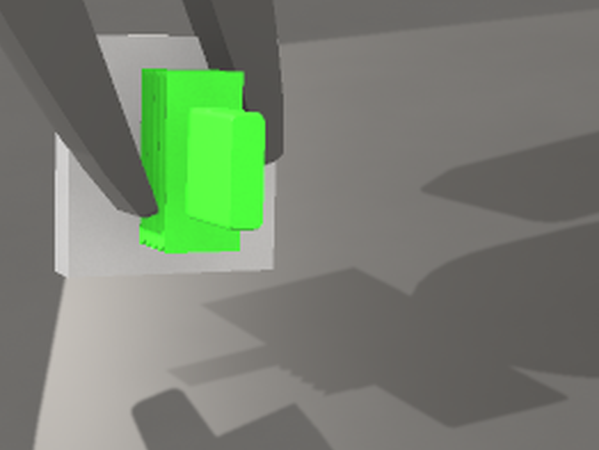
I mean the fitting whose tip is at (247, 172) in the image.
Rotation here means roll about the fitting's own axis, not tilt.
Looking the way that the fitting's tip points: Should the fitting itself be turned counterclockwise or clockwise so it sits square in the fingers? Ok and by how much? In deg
21.8° clockwise
